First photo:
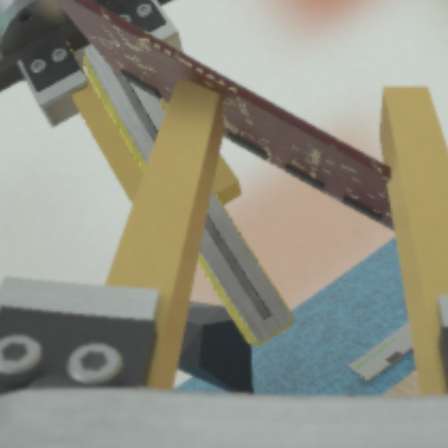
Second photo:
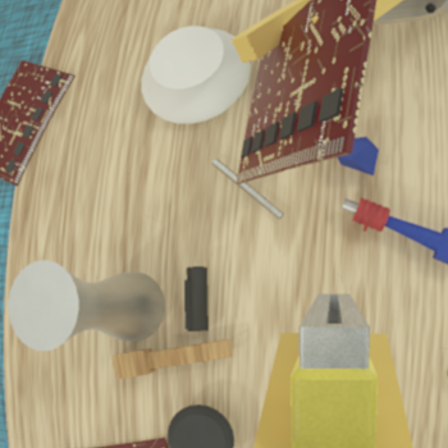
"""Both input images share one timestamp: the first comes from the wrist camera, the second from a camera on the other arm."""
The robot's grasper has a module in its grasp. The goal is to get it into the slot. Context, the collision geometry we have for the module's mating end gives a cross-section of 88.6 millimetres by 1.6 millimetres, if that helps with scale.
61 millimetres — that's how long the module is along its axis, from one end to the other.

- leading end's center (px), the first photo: (275, 162)
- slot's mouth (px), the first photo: (182, 182)
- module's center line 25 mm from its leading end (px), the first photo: (272, 144)
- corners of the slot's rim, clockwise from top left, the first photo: (104, 57), (113, 53), (270, 311), (261, 317)
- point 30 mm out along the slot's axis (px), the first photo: (182, 160)
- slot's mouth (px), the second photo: (334, 303)
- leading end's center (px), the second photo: (277, 172)
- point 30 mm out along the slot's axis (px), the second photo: (334, 194)
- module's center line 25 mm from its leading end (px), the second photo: (290, 96)
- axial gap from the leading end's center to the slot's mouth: 39.2 mm
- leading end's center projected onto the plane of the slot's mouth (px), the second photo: (276, 299)
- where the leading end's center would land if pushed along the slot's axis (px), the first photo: (260, 190)
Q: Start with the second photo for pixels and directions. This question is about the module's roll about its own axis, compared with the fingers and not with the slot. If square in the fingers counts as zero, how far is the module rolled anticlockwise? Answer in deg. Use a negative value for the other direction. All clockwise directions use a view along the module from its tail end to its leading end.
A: -28
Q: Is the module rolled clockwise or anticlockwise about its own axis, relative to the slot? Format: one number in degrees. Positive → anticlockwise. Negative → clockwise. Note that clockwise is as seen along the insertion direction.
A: 28
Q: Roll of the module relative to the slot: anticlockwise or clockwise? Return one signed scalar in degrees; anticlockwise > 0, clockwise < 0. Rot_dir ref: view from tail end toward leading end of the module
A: 28
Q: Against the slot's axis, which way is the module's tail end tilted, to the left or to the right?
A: right
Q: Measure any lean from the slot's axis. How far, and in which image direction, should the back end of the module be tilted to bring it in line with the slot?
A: 8° to the left
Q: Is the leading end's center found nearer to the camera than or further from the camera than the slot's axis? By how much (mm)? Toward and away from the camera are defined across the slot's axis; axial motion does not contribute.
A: 14.5 mm further
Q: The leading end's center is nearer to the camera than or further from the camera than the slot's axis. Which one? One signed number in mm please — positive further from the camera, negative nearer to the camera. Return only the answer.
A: 14.5
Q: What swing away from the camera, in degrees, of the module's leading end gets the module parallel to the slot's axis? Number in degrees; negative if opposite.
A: -2
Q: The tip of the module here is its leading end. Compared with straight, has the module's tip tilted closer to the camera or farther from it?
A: Farther from the camera.
